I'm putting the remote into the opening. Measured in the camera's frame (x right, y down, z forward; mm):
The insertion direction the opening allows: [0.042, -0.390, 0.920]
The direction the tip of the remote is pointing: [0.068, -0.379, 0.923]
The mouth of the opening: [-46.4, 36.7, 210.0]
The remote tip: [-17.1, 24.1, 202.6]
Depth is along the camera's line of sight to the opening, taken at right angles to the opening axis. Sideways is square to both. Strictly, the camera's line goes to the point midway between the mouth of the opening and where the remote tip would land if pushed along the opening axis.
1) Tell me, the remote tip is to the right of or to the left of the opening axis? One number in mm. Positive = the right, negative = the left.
23
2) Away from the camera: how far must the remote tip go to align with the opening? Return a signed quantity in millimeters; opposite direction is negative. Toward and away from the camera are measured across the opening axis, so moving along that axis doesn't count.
24
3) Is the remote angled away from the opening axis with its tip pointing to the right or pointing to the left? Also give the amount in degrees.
1.6° right
